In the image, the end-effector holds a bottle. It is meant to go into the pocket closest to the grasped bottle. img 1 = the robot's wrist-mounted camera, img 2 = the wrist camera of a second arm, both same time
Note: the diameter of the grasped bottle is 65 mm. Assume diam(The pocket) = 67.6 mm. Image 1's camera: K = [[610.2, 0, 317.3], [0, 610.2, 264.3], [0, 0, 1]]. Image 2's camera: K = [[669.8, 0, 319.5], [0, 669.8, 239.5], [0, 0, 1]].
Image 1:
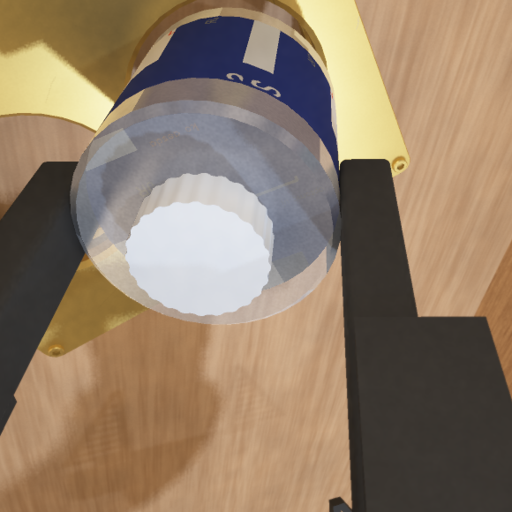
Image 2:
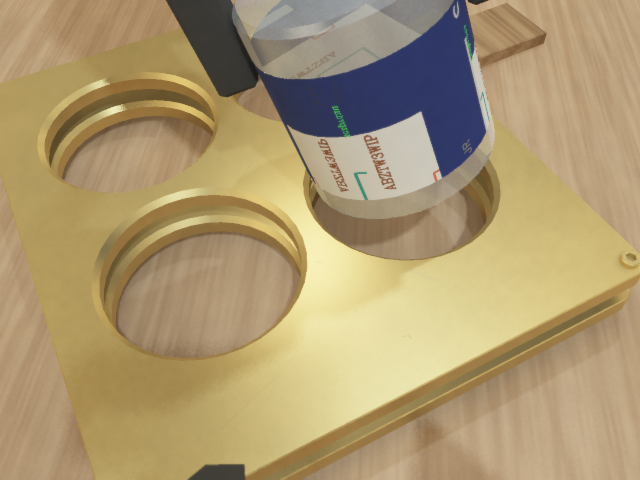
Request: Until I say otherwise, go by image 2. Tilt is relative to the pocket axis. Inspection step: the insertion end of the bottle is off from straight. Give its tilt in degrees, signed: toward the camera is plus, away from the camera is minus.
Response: 2°

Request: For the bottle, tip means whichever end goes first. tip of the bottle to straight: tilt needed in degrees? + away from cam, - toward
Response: +2°

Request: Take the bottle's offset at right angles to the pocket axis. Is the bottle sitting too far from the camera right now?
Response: Yes

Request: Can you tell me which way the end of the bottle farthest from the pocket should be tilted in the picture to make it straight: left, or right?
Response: Right
